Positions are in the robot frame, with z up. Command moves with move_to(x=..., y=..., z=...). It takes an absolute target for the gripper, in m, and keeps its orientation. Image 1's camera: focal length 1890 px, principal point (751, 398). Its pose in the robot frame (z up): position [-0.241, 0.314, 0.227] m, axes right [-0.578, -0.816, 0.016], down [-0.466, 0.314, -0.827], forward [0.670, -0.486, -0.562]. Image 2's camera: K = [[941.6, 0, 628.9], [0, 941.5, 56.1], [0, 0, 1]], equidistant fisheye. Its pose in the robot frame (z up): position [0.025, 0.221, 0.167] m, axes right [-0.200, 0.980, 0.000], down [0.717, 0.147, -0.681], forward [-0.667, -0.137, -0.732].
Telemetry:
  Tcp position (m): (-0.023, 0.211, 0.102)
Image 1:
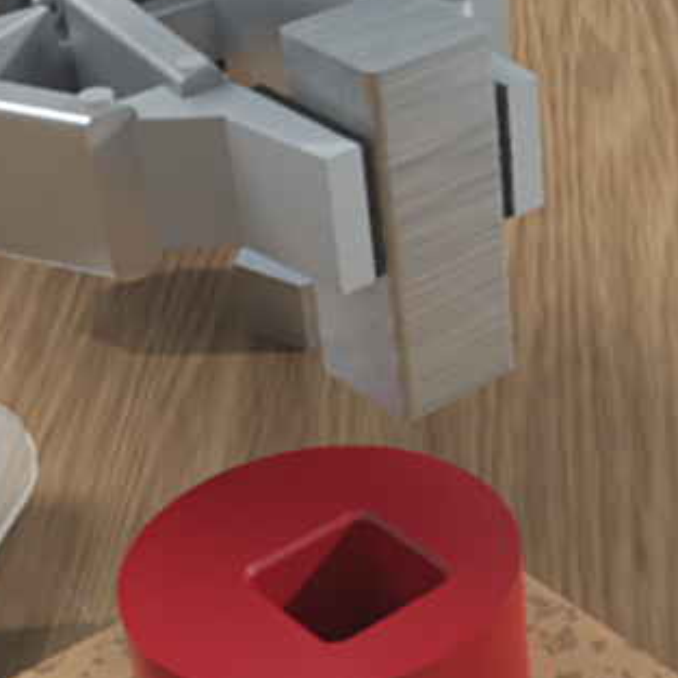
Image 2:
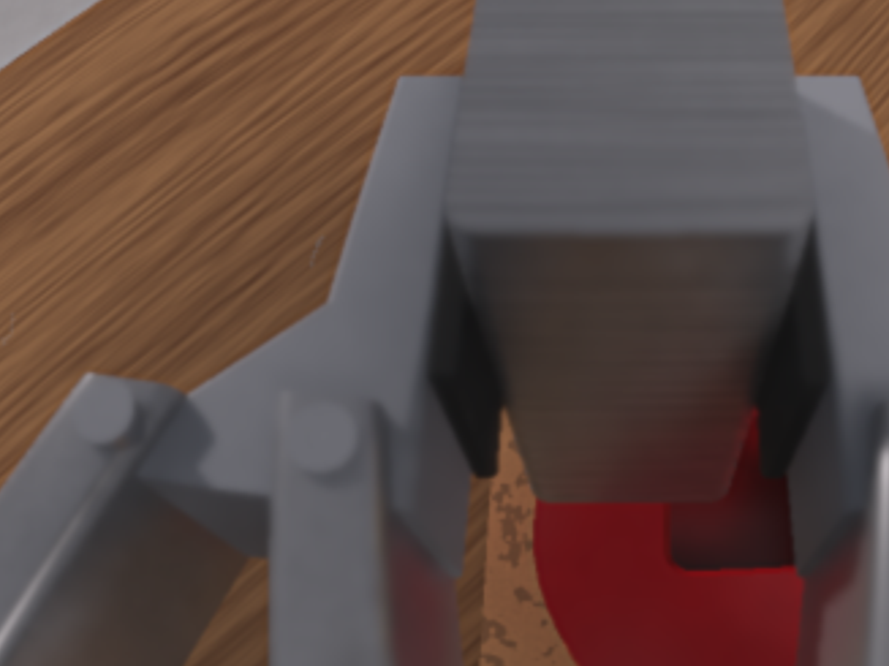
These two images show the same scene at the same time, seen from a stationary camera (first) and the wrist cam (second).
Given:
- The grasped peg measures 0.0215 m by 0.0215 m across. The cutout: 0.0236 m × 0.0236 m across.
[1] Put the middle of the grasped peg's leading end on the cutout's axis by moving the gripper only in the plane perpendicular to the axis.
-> move_to(x=-0.026, y=0.228, z=0.102)
